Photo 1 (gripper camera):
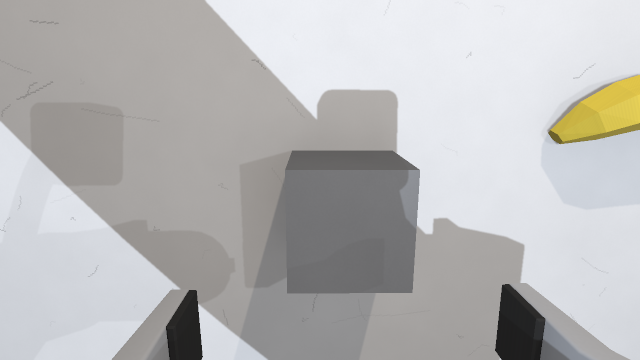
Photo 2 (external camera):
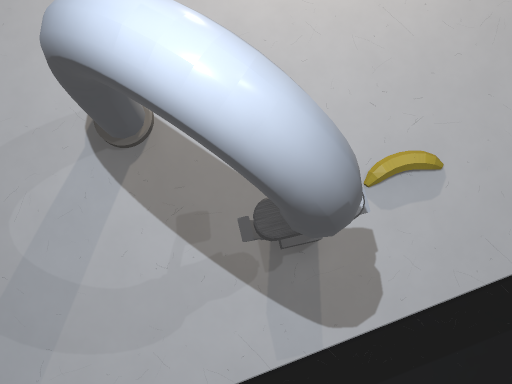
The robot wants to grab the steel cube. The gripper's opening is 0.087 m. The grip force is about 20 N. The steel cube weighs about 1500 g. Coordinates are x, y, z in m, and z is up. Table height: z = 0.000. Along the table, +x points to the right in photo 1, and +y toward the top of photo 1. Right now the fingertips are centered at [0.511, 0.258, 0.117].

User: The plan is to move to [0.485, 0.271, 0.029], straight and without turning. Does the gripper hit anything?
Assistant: Yes

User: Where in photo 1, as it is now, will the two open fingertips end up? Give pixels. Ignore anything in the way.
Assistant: [198, 199] and [368, 196]
